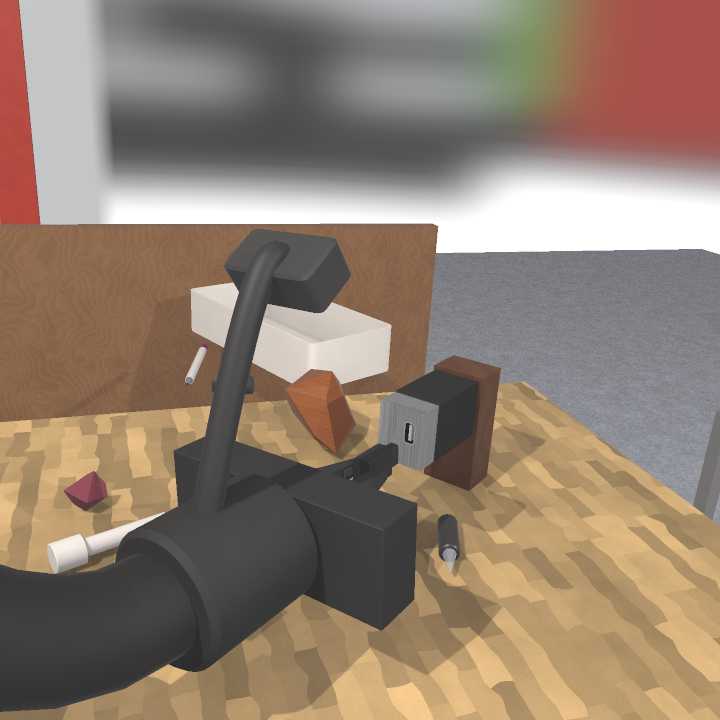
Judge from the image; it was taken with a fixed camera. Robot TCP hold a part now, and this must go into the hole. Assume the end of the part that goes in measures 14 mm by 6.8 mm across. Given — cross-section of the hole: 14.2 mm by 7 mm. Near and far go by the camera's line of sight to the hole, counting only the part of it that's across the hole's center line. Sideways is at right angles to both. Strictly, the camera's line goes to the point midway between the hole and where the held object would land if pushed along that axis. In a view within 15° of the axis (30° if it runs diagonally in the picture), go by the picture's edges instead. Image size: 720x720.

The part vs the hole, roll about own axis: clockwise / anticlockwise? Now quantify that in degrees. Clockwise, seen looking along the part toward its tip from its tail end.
4 degrees anticlockwise
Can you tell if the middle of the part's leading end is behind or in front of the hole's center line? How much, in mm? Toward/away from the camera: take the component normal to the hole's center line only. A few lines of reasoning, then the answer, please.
Tip at [394, 453], hole at [409, 433]
Gap along the axis ≈ 26.3 mm
Pushed straight in, it lands at [415, 439]
Its miss has a component of 2.3 px toward the viewer
Scale that way ≈ 1.19 px/mm
Offset = 2.3 / 1.19 = 1.9 mm
=> 1.9 mm in front
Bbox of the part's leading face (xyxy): [389, 441, 398, 464]
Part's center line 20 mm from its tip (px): [375, 465]
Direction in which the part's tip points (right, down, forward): [0.60, -0.26, 0.76]
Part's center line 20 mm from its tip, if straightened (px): [376, 464]
